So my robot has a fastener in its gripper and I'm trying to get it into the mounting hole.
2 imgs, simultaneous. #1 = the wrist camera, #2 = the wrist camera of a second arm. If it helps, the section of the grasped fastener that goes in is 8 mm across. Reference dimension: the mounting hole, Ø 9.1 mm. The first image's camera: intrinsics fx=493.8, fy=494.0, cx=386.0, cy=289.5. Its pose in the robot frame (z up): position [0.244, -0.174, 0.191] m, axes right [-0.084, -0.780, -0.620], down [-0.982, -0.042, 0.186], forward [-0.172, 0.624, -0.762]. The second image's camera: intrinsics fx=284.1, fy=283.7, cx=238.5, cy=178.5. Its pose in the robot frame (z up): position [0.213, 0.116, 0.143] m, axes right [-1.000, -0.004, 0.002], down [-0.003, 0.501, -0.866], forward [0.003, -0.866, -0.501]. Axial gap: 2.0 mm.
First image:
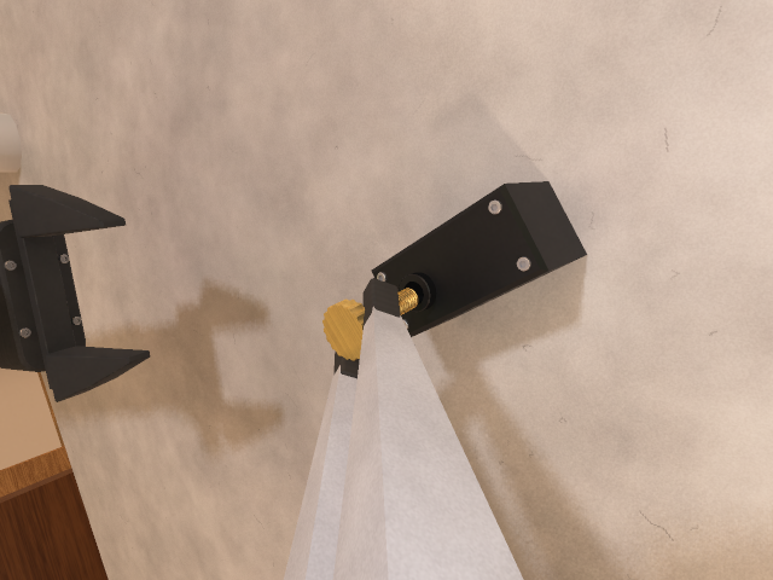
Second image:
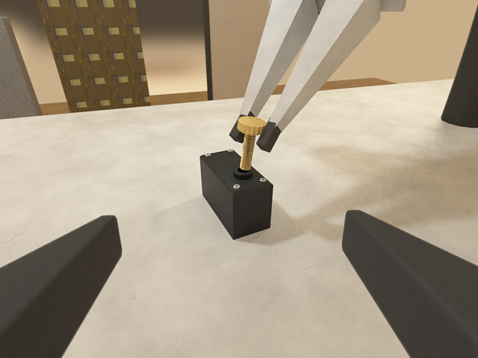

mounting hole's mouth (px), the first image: (413, 293)
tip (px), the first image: (410, 297)
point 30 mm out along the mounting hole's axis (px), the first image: (360, 311)
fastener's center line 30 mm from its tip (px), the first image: (355, 326)
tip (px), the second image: (245, 167)
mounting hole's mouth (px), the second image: (243, 169)
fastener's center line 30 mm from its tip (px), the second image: (251, 129)
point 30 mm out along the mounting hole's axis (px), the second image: (243, 130)
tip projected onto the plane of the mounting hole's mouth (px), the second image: (245, 170)
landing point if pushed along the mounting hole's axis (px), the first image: (413, 296)
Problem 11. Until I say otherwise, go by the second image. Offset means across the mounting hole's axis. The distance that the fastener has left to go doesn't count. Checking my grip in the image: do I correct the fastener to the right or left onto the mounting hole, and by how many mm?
Left, 1 mm
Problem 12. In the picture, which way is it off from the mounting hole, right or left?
right
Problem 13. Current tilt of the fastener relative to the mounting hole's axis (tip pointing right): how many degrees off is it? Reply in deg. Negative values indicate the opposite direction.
-7
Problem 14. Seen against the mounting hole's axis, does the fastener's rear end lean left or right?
right
